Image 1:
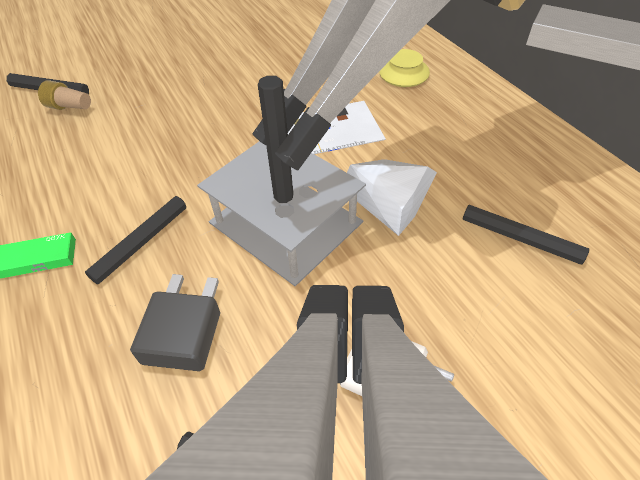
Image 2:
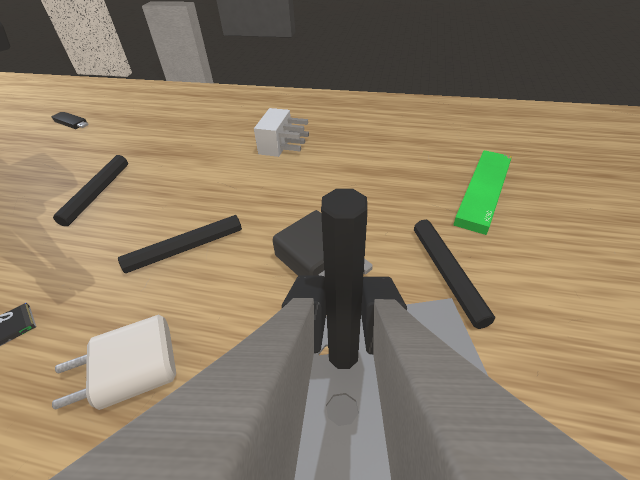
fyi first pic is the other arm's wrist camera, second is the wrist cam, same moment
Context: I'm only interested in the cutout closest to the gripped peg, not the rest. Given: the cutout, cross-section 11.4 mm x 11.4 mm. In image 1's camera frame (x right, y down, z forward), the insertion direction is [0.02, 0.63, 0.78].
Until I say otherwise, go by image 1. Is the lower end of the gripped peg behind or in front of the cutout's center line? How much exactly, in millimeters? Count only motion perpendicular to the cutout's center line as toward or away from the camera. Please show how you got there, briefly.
Image 1: lower end at (283, 196), cutout at (284, 210)
Image 2: lower end at (343, 356), cutout at (333, 356)
Let g be the gap along the axis, d the offset away from image 1's camera, and s the offset to the right in image 1
s ≈ 0.5 mm
In image 1 it looks 8.2 mm out along the axis: 0.68 g + 0.74 d = 8.2
In image 2 it looks 0.0 mm out along the axis: 0.46 g - 0.5 d - 0.74 s = 0.0
Solving: g = 6.4 mm, d = 5.2 mm
Answer: 5.2 mm behind

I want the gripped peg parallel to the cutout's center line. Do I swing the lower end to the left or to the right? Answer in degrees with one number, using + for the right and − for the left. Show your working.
Lower end at (283, 196)
50 mm back along its center line: (275, 129)
If it were straight, that would be at (275, 129)
The difference has a component of 0.0 px to the right
At about 1.93 px/mm, that's 0.0 / 1.93 = 0.0 mm
Its top leans asin(0.0 / 50) = 0° that way
Answer: 0

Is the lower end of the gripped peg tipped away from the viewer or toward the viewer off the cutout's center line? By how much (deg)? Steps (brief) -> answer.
If it were straight, the gripped peg would be seen about 44° from end-on
It's seen about 44° from end-on
Its top leans 44 - 44 = 0°
Answer: 0°
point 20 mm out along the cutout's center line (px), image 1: (281, 186)
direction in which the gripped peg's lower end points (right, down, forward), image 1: [0.02, 0.63, 0.78]
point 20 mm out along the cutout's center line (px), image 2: (332, 330)
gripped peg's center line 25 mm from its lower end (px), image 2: (343, 320)
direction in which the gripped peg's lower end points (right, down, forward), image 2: [0.04, 0.70, 0.71]
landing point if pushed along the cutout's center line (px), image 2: (343, 363)
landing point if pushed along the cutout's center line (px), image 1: (284, 204)

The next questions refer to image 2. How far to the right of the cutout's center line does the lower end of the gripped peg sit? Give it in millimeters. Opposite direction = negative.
4.2

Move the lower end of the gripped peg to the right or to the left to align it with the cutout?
left
